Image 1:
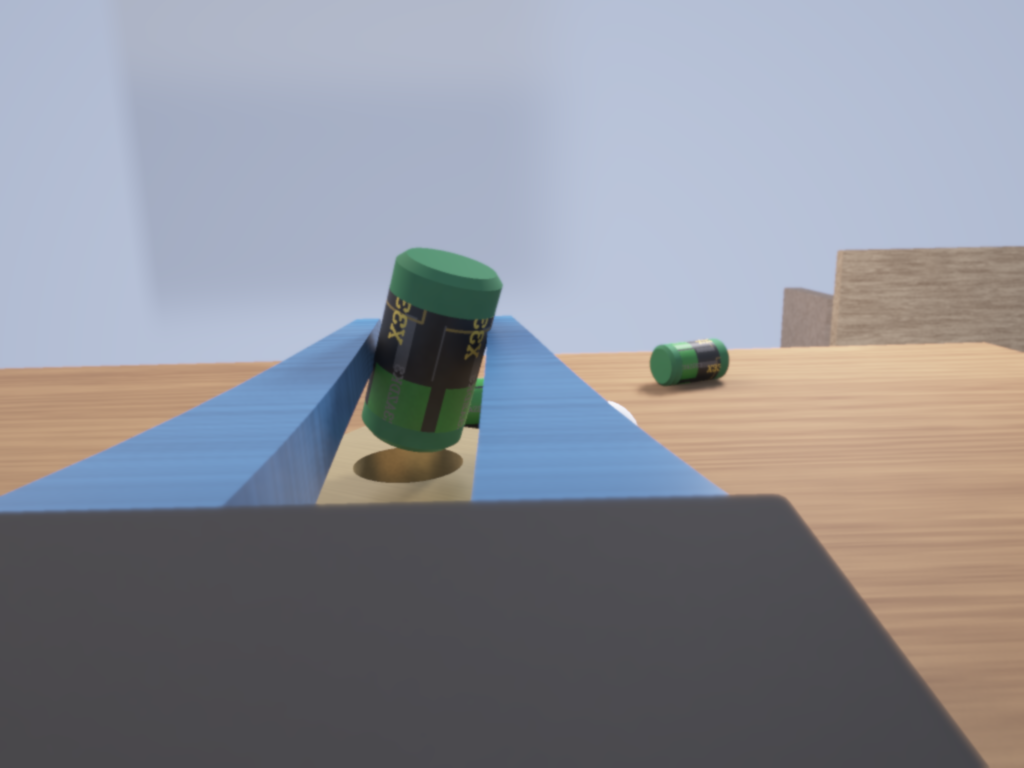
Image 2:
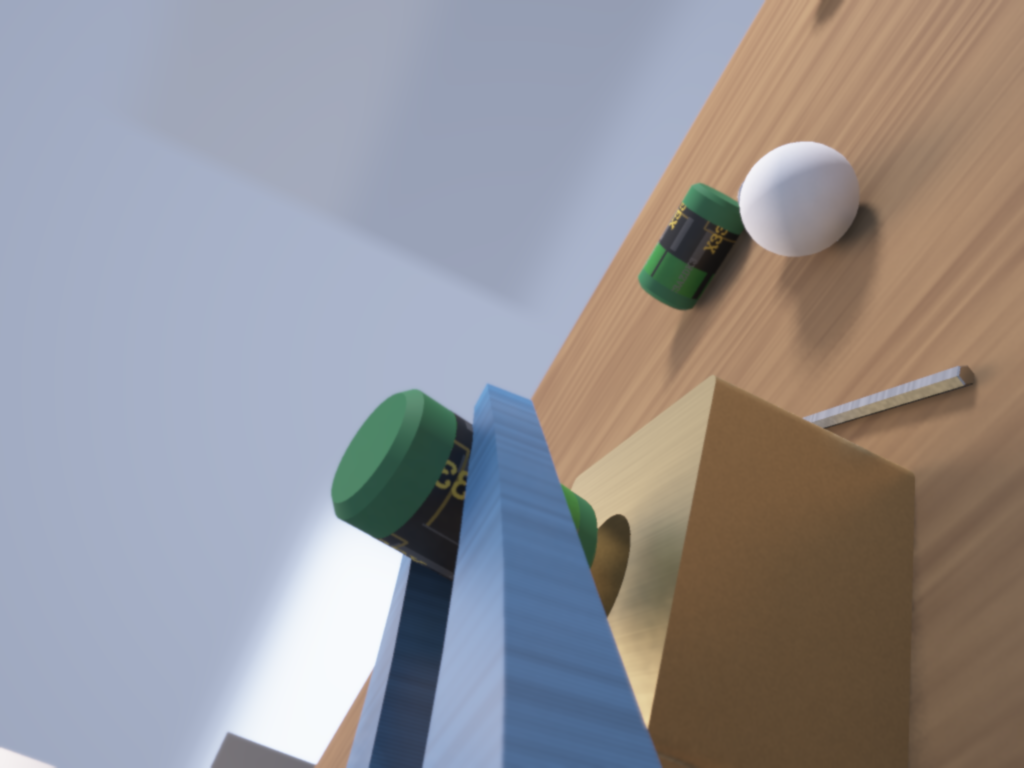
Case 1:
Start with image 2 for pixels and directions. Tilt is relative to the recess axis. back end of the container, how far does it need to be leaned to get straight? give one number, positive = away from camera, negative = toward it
+17°
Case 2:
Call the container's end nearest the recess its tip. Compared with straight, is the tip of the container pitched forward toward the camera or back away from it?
The tip is pitched back away from the camera.
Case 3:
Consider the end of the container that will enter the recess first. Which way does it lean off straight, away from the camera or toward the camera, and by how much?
Away from the camera, 17°
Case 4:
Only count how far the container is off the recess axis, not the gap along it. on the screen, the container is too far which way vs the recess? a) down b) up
b
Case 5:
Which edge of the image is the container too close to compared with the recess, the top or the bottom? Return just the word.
top
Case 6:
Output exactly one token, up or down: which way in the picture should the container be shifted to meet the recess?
down
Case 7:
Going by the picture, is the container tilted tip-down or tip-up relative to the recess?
tip-down
